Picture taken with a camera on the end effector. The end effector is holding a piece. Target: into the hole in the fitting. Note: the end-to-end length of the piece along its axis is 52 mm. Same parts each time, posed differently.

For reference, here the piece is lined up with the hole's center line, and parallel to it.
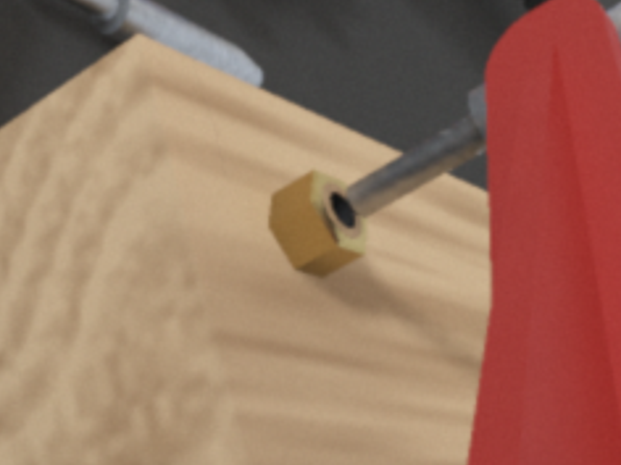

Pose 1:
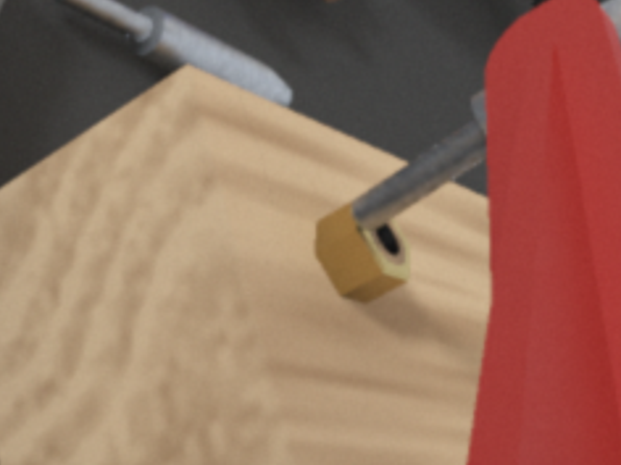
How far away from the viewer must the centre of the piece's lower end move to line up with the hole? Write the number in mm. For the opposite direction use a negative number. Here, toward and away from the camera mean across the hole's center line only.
4.5
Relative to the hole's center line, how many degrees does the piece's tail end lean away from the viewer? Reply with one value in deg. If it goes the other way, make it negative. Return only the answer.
3
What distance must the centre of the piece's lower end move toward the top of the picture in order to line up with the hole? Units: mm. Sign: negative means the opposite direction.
-3.3
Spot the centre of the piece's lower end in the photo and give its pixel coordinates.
(358, 218)
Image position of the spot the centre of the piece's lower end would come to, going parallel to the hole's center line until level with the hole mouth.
(356, 219)

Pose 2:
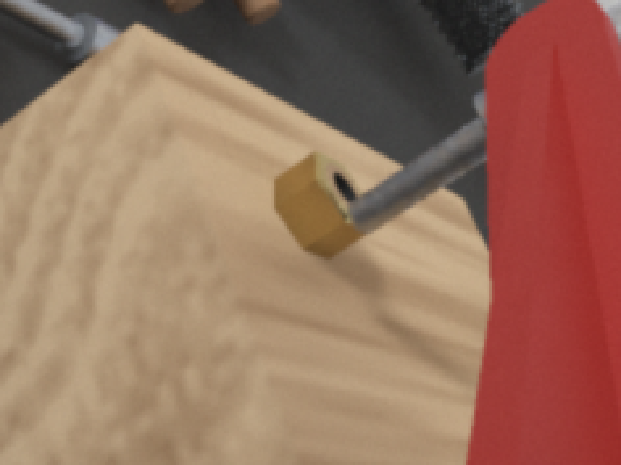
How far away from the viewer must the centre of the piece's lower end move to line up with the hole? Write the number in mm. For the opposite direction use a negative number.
6.2
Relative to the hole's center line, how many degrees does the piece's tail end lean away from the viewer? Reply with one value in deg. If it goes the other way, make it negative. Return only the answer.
3
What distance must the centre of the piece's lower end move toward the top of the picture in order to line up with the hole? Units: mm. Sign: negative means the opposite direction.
3.4
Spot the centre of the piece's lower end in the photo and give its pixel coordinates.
(354, 221)
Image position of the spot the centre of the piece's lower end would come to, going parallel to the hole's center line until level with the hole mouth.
(347, 226)
